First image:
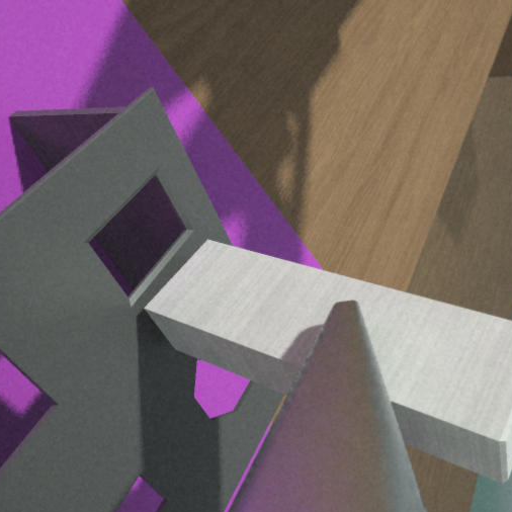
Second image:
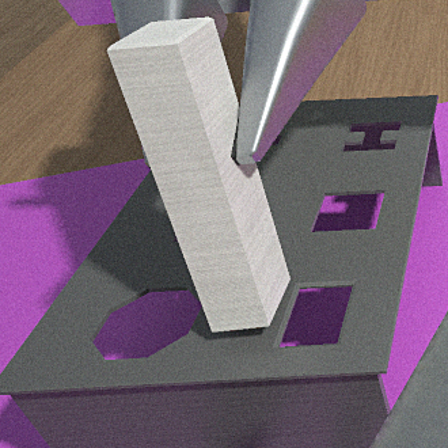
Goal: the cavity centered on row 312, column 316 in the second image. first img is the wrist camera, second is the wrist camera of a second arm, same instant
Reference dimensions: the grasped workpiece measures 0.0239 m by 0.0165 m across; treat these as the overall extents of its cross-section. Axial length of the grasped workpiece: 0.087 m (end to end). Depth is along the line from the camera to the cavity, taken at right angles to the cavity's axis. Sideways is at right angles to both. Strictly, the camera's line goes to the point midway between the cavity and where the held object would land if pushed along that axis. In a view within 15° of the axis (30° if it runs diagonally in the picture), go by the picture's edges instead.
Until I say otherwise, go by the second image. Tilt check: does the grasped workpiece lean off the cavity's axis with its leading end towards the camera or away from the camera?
towards

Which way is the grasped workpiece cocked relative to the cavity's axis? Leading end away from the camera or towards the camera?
towards

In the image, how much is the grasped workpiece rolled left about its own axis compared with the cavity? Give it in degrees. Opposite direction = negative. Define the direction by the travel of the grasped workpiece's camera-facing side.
-2

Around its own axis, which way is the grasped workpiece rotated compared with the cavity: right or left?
right

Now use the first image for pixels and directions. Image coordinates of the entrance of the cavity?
(145, 235)

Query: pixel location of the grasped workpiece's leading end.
(189, 293)

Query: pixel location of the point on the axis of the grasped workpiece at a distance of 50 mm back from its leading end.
(356, 349)

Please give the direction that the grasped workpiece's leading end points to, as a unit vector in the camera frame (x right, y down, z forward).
[-0.86, -0.22, 0.47]

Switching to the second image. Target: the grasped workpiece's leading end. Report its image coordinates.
(253, 306)

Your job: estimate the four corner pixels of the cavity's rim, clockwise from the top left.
(298, 285), (352, 282), (336, 341), (277, 345)

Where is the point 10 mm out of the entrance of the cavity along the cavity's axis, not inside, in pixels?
(309, 289)

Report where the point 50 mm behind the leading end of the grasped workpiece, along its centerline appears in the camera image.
(205, 160)

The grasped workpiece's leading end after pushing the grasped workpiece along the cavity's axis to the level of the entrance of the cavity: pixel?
(257, 314)

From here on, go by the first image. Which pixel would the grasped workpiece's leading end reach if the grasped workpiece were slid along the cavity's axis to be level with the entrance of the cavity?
(178, 291)

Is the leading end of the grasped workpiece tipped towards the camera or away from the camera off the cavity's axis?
away

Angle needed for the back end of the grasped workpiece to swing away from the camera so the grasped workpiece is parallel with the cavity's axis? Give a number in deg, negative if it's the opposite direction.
4
